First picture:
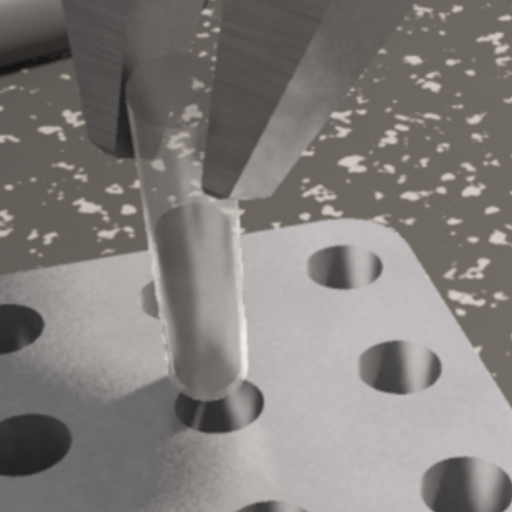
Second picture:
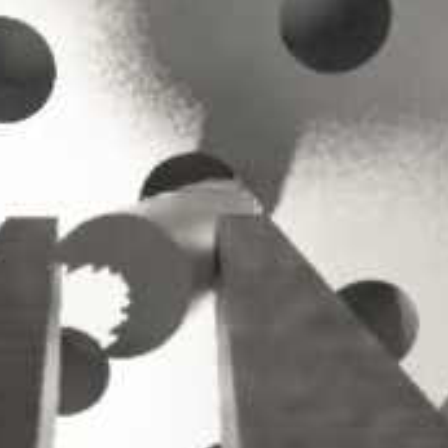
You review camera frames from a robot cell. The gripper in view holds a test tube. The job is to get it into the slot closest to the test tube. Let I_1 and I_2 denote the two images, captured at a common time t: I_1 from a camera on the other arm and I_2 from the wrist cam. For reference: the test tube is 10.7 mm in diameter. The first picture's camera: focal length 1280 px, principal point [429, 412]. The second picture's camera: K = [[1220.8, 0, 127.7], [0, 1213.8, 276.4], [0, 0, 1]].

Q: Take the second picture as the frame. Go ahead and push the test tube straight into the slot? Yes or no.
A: No. Tilt the test tube's back end 9° right and 14° farther from the camera, pivoting on its tip. Shift the test tube 2.7 mm left and 2.1 mm closer to the camera. Then guide it straight in.
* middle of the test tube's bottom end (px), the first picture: [208, 370]
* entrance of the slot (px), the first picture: [219, 403]
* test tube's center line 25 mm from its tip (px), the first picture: [196, 255]
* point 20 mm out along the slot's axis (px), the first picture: [208, 284]
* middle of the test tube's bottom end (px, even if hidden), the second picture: [219, 225]
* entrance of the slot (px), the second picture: [191, 204]
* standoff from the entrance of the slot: 3.4 mm
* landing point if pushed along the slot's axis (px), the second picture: [217, 216]
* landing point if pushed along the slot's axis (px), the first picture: [210, 389]
